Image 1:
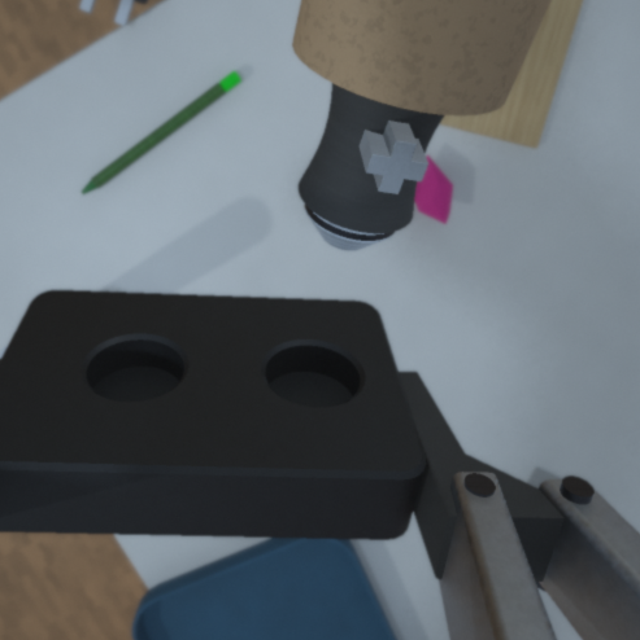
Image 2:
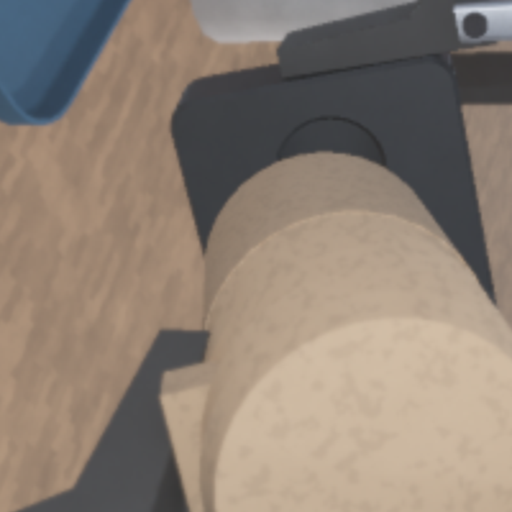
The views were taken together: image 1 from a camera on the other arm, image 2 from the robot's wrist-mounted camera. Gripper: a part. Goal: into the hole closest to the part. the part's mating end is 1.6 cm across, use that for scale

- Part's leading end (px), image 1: (343, 236)
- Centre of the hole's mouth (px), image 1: (313, 371)
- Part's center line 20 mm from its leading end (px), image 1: (377, 131)
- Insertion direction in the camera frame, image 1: [-0.05, 0.85, 0.52]
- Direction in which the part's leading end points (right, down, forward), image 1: [-0.18, 0.77, 0.62]
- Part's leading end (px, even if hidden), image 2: (308, 216)
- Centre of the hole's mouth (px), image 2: (331, 169)
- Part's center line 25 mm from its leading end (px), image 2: (320, 257)
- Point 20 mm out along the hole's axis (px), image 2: (328, 210)
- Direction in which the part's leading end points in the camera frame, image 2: [-0.20, -0.19, 0.96]
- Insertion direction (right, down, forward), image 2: [-0.09, -0.33, 0.94]
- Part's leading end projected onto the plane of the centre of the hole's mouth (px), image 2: (313, 158)
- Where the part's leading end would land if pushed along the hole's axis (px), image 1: (325, 362)
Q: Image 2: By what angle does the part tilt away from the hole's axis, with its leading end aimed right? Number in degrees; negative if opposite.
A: -5.4
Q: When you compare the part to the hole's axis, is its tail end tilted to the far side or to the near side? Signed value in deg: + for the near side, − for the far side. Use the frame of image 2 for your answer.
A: 8.9
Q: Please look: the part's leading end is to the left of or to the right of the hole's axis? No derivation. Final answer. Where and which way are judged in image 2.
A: Left
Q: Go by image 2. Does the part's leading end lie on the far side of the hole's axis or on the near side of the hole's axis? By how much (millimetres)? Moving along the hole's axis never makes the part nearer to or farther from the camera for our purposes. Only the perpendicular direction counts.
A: Near side, 2 mm
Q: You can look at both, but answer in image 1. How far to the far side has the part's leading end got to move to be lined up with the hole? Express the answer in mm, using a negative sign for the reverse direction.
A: -3
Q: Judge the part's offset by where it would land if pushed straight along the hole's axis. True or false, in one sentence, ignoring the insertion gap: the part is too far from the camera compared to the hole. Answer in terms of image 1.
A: True, it is too far from the camera.
